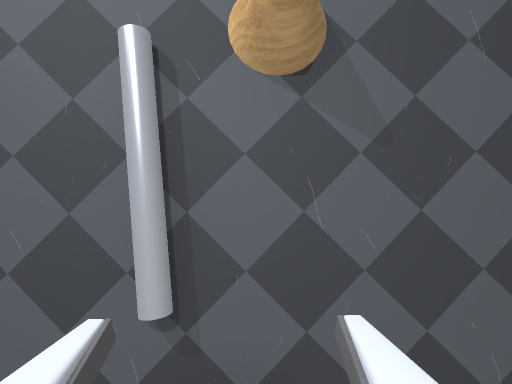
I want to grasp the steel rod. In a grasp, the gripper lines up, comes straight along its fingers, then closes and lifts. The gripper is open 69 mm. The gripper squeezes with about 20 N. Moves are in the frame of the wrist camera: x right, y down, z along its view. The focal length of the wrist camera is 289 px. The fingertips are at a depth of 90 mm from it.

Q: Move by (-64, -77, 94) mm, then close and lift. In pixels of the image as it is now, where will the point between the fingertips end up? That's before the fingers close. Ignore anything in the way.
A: (140, 136)

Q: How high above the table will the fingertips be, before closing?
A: 10 mm

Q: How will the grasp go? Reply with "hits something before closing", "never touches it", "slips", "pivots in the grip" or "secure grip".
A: secure grip

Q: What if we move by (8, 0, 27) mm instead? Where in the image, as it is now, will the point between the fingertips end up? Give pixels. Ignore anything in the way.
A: (251, 295)

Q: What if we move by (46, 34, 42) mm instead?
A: (335, 356)
